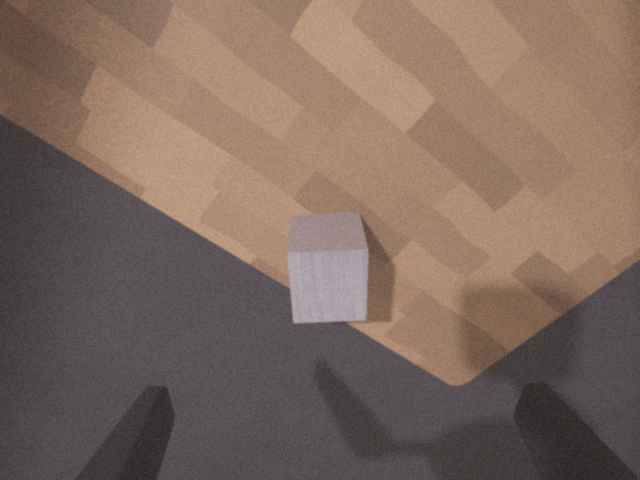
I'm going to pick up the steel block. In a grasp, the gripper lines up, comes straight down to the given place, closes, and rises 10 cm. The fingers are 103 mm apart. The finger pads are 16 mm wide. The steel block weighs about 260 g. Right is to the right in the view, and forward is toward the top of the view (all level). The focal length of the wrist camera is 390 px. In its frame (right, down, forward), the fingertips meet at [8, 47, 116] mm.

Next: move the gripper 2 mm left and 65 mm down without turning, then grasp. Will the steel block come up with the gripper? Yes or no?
Yes

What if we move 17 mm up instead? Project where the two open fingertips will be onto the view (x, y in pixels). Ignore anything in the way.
[150, 457] and [547, 453]

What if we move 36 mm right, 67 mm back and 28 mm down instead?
[300, 446] and [531, 443]

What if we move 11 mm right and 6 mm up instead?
[204, 420] and [568, 417]

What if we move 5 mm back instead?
[174, 412] and [514, 409]

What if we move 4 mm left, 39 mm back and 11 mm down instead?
[189, 445] and [466, 442]

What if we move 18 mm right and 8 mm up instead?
[226, 426] and [594, 422]
